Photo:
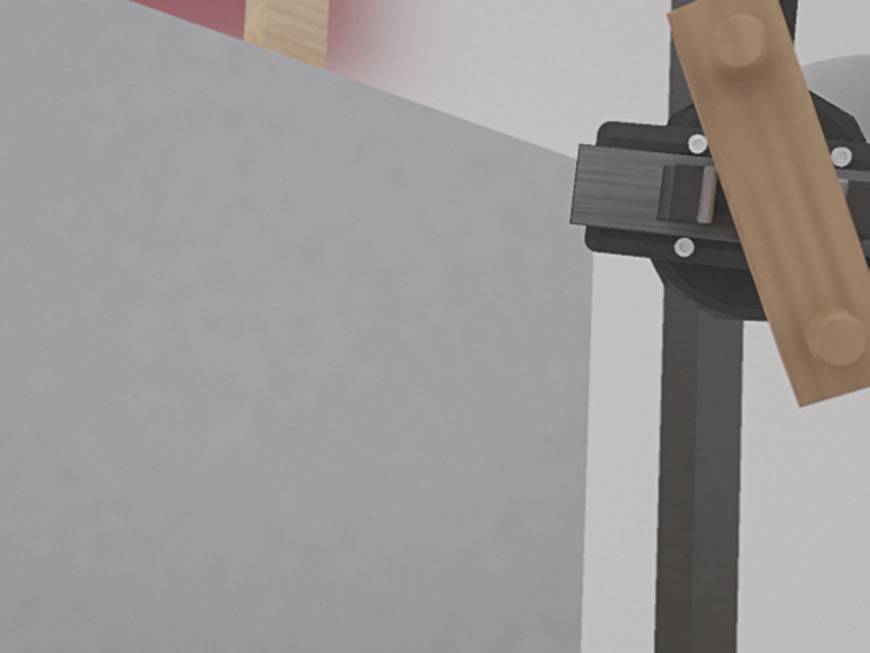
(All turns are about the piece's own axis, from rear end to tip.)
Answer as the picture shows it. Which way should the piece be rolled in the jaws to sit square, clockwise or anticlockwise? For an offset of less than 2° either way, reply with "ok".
clockwise
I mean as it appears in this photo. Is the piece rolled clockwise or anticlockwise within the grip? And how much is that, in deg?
26° anticlockwise
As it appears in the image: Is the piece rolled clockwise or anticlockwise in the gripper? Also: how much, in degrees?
26° anticlockwise
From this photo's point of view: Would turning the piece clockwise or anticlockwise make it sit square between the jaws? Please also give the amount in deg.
26° clockwise
